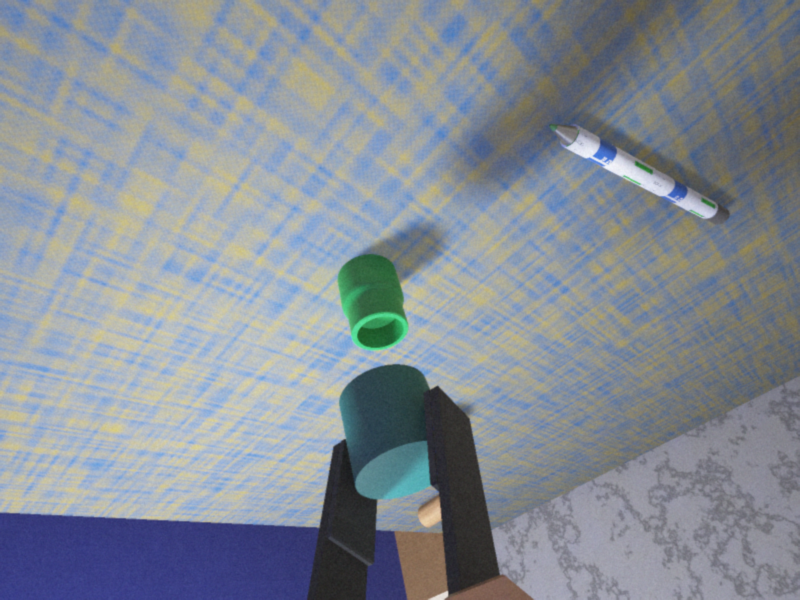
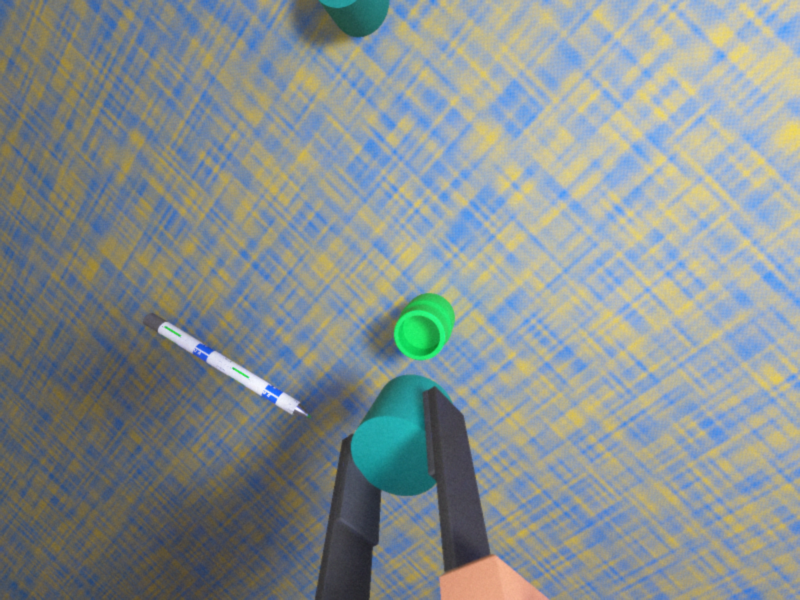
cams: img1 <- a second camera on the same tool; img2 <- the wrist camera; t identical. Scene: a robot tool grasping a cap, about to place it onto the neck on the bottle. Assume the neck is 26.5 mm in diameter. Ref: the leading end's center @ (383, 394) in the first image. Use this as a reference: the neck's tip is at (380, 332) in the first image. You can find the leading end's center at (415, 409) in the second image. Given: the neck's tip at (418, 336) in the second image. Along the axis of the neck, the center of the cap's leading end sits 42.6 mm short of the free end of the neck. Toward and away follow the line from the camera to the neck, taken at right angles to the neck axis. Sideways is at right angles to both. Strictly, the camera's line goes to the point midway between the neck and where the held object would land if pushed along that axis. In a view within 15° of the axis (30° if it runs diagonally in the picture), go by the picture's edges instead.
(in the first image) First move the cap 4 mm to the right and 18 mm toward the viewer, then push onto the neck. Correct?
Not yet. That move goes the wrong way. Tilt the cap's rear end 4 degrees to the left and 5 degrees away from the viewer, pivoting on its leading end. Shift the cap 4 mm to the right and 18 mm away from the viewer. Then slide it straight on.
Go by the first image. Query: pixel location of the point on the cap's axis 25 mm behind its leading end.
(403, 458)
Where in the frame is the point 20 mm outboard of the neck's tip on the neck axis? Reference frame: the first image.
(389, 368)
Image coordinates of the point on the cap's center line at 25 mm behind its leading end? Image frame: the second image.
(398, 448)
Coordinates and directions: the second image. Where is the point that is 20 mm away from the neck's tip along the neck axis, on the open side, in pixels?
(411, 348)
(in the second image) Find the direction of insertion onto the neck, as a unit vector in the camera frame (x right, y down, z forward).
[0.22, -0.22, 0.95]
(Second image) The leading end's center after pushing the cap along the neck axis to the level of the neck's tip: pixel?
(430, 370)
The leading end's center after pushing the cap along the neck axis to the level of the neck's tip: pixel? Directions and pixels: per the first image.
(364, 308)
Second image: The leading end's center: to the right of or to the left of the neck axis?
right
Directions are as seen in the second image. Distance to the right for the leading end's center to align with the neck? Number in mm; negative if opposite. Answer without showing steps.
-13
